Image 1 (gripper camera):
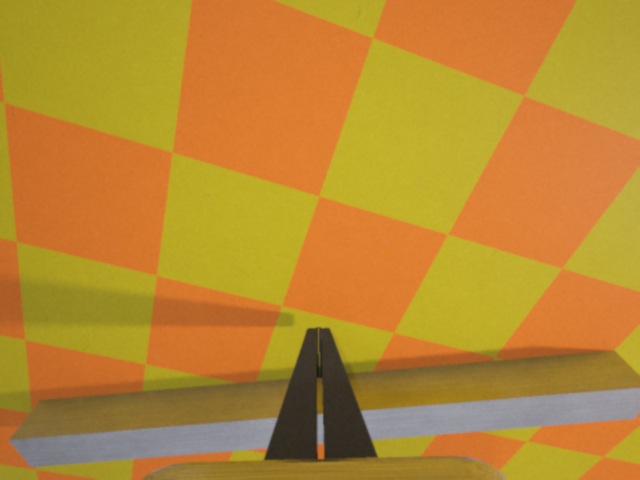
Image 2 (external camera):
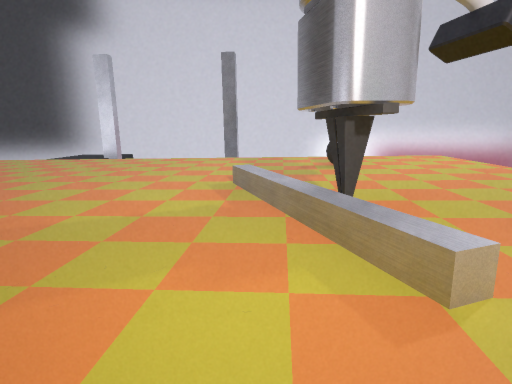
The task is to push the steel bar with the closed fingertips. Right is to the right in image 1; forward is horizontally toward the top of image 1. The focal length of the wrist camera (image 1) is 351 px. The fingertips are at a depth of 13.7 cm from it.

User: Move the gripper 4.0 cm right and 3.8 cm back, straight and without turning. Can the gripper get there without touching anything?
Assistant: No.

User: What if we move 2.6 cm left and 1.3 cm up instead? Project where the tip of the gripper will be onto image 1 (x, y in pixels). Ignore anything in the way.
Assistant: (247, 359)

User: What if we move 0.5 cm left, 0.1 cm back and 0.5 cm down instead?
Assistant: (306, 326)

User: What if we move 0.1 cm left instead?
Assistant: (316, 333)
